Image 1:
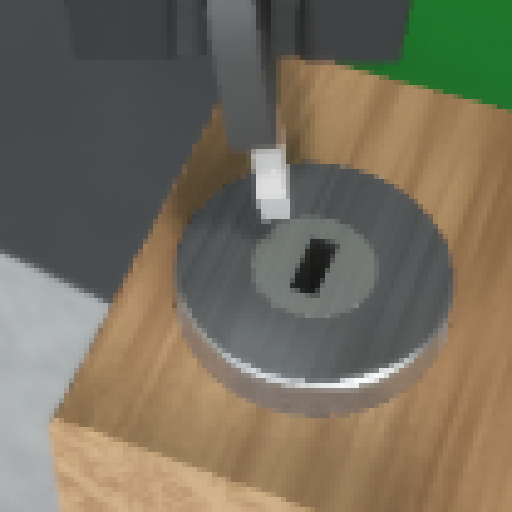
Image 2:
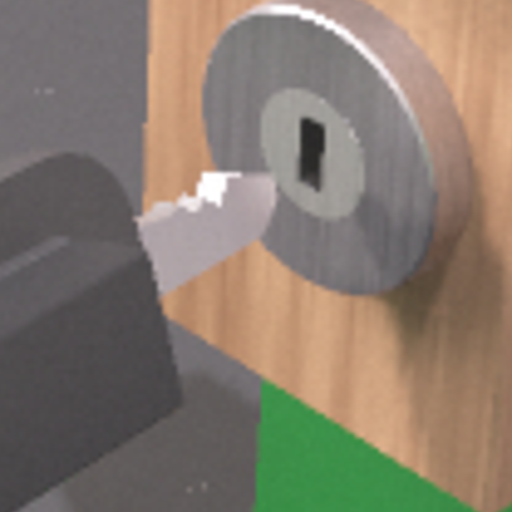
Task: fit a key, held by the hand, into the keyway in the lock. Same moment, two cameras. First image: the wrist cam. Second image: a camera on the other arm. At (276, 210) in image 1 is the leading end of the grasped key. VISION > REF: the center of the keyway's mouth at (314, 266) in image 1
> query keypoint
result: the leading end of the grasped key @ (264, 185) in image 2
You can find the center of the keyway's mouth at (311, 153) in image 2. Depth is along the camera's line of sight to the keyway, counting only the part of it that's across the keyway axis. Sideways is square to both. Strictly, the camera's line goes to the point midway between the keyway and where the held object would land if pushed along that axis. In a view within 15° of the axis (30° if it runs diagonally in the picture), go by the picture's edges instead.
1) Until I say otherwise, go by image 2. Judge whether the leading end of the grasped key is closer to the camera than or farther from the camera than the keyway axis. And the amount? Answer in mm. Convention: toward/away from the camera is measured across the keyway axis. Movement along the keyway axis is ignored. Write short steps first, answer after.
Image 2: tip at (264, 185), keyway at (311, 153)
Image 1: tip at (276, 210), keyway at (314, 266)
Let g be the gap along the axis, d the offset away from image 2's camera, and s the offset downward in image 2
s ≈ 0.5 mm
In image 2 it looks 5.2 mm out along the axis: 0.76 g + 0.65 d = 5.2
In image 1 it looks -4.2 mm across the axis (right is positive): 0.87 d - 0.49 s = -4.2
Solving: g = 10.7 mm, d = -4.5 mm
Final answer: Closer, 4.5 mm
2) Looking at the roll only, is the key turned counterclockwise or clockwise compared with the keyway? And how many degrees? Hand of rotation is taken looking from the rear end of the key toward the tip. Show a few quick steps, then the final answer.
Across its tip, its midline runs from (261, 174) to (266, 197)
Matched to the keyway, that would run from (265, 175) to (262, 196)
So it's rolled about 20° counterclockwise
Final answer: Counterclockwise, 20°
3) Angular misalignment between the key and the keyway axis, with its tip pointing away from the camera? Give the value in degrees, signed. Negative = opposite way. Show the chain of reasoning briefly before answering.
Tip at (264, 185)
10 mm back along its center line: (196, 225)
If it were straight, that would be at (187, 227)
The difference has a component of 8.0 px closer to the camera
At about 6.87 px/mm, that's 8.0 / 6.87 = 1.2 mm
Its rear end leans asin(1.2 / 10) = 7° that way, so its tip points farther from the camera
Final answer: 7
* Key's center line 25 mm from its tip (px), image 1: (251, 37)
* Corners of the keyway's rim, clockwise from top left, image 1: (312, 235), (339, 243), (316, 297), (289, 288)
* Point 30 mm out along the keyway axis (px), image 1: (329, 64)
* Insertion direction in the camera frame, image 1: [0.03, 0.68, 0.73]
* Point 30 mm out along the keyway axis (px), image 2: (83, 276)
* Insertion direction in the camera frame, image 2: [0.76, -0.30, 0.57]
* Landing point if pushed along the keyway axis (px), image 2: (342, 143)
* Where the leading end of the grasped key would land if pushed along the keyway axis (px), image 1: (273, 276)
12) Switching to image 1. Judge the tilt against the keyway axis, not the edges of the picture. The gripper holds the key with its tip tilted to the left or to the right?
The tip is tilted to the right.
